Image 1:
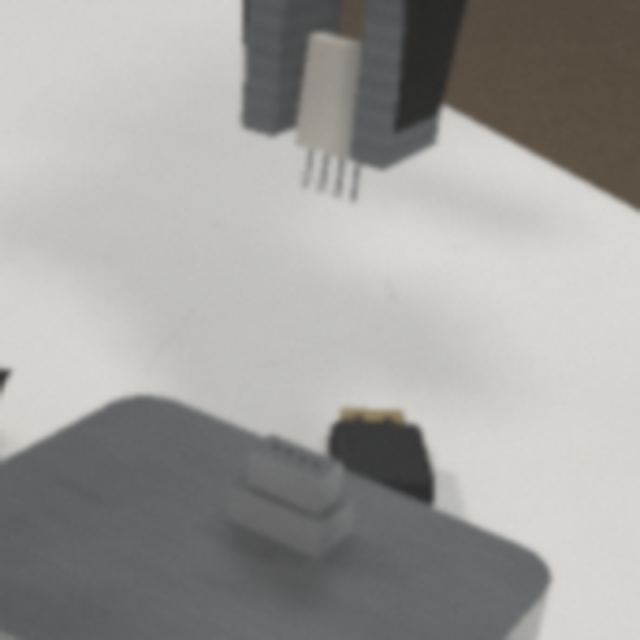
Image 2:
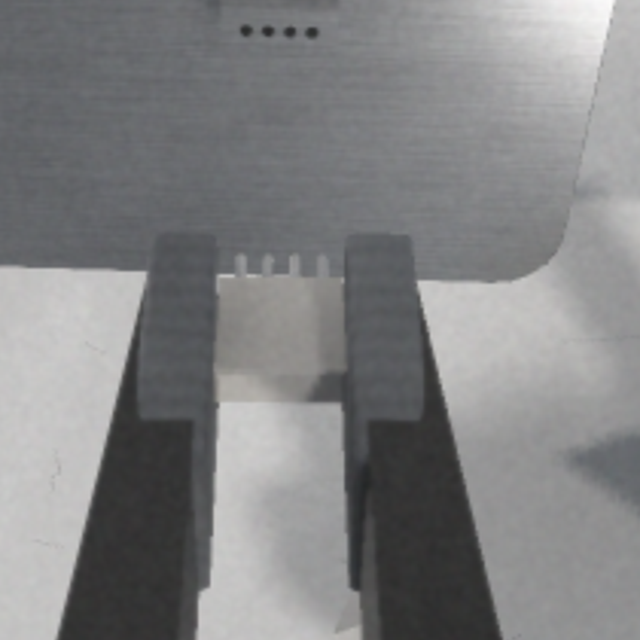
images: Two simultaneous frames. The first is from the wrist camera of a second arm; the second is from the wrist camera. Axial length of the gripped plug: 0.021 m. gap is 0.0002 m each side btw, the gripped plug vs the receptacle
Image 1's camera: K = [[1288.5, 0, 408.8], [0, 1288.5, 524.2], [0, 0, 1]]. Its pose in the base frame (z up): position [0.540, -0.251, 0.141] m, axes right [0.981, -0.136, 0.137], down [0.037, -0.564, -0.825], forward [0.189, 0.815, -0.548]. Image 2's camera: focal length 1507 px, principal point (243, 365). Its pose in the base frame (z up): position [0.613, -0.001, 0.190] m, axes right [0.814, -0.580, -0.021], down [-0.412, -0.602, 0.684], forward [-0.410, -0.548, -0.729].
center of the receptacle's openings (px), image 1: (296, 455)
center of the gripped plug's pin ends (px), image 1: (328, 194)
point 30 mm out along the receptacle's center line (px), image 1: (314, 279)
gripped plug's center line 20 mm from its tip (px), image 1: (352, 46)
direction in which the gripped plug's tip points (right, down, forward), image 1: [-0.19, 0.87, 0.45]
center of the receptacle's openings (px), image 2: (279, 32)
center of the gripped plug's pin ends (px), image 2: (281, 258)
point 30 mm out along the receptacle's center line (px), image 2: (277, 186)
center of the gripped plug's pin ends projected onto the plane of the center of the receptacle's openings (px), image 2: (282, 26)
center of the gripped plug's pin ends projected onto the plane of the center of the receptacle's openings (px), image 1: (301, 454)
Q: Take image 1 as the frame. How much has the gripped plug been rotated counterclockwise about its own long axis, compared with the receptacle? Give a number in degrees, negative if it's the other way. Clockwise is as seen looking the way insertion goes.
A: 2
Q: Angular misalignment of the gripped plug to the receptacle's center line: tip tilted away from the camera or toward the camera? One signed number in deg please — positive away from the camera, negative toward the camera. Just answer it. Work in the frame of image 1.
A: -6
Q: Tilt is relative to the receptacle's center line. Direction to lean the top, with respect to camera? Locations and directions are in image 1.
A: Toward the camera.
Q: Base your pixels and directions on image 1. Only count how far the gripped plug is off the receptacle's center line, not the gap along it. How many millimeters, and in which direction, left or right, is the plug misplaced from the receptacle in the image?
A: 1 mm, right
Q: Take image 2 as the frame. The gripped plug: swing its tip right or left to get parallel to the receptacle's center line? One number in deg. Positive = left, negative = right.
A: 0
